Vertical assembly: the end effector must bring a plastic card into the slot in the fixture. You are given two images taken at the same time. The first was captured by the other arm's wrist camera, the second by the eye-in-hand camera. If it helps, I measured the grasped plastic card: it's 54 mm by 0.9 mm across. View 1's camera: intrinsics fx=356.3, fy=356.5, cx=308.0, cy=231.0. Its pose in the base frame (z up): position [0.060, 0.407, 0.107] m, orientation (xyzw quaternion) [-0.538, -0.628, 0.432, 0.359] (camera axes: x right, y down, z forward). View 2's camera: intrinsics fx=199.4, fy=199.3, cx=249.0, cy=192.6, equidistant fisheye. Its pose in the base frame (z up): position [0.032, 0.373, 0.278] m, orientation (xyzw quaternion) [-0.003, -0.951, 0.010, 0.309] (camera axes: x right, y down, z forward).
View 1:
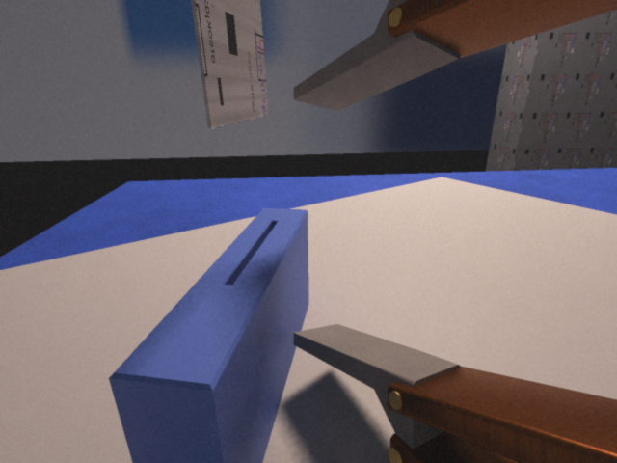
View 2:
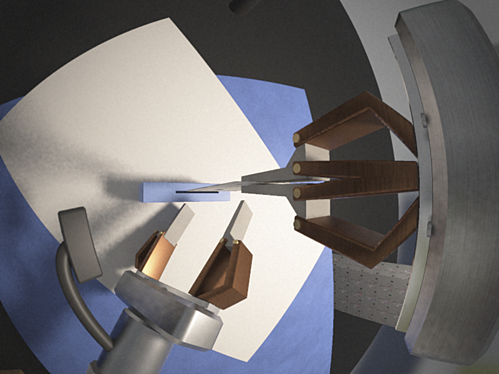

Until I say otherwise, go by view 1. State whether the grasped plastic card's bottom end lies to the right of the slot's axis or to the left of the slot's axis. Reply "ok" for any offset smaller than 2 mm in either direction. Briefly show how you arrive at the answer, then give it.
Tip at [245, 120], slot at [255, 246]
Gap along the axis ≈ 44.6 mm
Pushed straight in, it lands at [254, 247]
Its miss has a component of 1.4 px left
Scale that way ≈ 2.75 px/mm
Offset = 1.4 / 2.75 = 0.5 mm
Final answer: ok
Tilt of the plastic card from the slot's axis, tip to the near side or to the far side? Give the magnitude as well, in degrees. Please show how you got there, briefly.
Tip at [245, 120]
30 mm back along its center line: [234, 12]
If it were straight, that would be at [236, 12]
The difference has a component of 0.2 px to the far side
At about 0.7 px/mm, that's 0.2 / 0.7 = 0.3 mm
Its back end leans asin(0.3 / 30) = 1° that way, so its tip points to the near side
Final answer: 1° to the near side
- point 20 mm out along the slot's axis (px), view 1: [252, 193]
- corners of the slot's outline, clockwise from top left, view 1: [271, 220], [277, 220], [232, 284], [223, 283]
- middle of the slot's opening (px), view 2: [198, 192]
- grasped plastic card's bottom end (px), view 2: [213, 190]
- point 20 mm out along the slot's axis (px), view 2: [204, 191]
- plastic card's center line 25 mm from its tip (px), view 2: [225, 189]
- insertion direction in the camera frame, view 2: [-0.59, 0.02, 0.81]
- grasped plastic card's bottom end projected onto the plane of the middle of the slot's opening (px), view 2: [197, 191]
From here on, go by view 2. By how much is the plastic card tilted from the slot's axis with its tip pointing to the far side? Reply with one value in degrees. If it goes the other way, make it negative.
0
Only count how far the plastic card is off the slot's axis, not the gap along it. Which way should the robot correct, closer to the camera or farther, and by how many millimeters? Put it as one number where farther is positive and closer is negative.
+1.2 mm
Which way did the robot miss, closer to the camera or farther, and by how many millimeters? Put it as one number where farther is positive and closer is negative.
-1.2 mm
